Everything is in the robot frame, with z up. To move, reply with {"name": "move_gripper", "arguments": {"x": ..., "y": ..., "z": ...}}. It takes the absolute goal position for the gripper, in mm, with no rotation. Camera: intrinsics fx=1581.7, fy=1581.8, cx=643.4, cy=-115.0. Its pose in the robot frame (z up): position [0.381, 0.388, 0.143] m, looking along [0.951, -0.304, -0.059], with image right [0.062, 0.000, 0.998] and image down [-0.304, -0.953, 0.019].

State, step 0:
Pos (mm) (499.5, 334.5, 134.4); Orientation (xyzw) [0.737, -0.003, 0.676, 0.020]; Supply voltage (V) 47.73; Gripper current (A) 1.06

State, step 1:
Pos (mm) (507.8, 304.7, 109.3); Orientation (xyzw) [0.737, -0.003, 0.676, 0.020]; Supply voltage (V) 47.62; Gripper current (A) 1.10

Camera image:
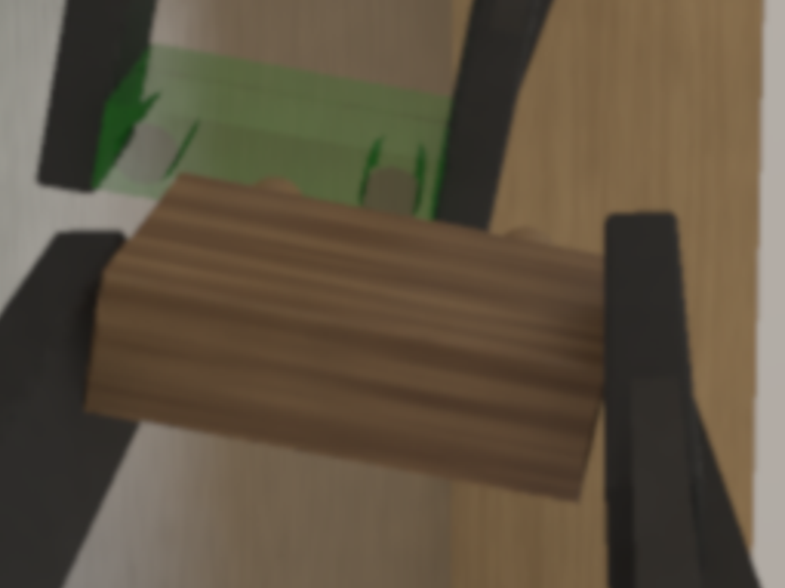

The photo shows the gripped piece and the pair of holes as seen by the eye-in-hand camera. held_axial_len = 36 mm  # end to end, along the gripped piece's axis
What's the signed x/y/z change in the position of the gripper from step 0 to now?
(8.3, -29.8, -25.1)

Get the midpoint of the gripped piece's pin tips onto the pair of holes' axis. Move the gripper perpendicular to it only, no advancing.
{"name": "move_gripper", "arguments": {"x": 506.0, "y": 307.7, "z": 94.5}}

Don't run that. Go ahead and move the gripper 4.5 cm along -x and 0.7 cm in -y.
{"name": "move_gripper", "arguments": {"x": 462.8, "y": 297.7, "z": 109.3}}
